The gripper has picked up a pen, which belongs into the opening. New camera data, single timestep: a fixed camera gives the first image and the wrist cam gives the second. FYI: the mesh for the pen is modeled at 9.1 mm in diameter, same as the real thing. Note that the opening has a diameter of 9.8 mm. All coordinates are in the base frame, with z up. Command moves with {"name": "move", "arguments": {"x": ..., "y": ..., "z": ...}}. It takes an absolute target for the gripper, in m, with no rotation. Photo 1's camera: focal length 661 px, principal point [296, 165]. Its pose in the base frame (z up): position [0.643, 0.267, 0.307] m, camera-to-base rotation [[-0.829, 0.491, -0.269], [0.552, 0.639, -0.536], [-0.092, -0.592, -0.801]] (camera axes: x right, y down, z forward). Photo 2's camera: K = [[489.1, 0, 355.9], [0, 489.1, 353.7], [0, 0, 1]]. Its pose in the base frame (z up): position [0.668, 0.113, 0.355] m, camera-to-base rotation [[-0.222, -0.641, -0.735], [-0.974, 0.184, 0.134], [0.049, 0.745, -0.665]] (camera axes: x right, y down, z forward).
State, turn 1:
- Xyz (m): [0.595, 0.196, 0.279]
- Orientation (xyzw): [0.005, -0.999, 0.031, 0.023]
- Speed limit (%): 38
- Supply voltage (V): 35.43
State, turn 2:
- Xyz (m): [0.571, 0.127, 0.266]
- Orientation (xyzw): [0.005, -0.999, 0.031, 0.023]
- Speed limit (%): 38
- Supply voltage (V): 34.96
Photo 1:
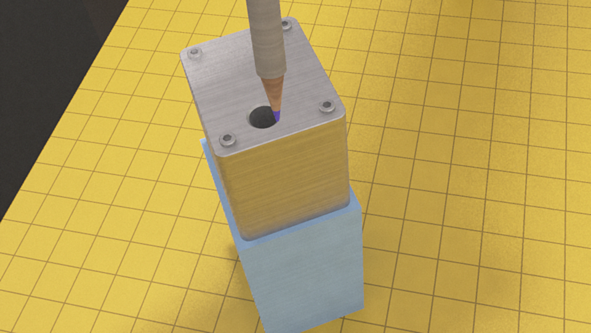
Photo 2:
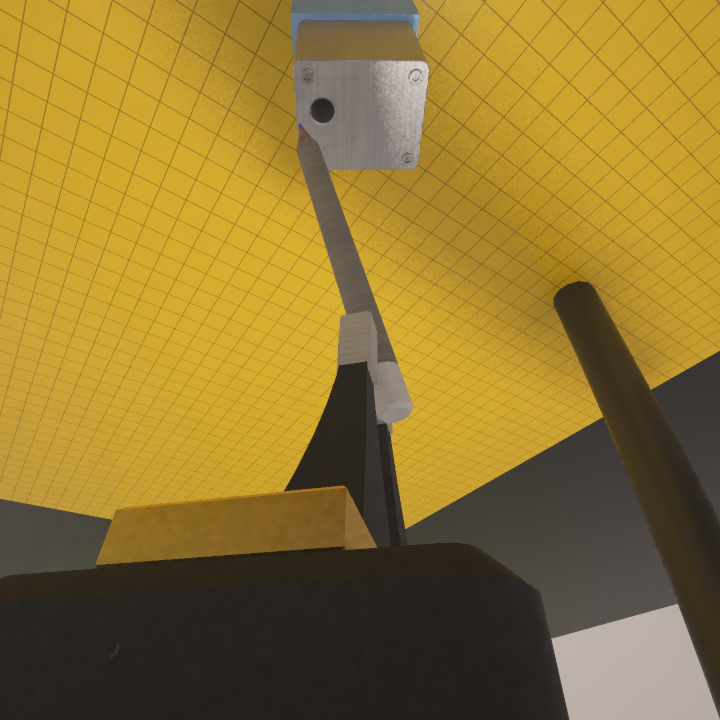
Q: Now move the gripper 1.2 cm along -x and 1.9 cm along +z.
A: {"name": "move", "arguments": {"x": 0.559, "y": 0.127, "z": 0.285}}
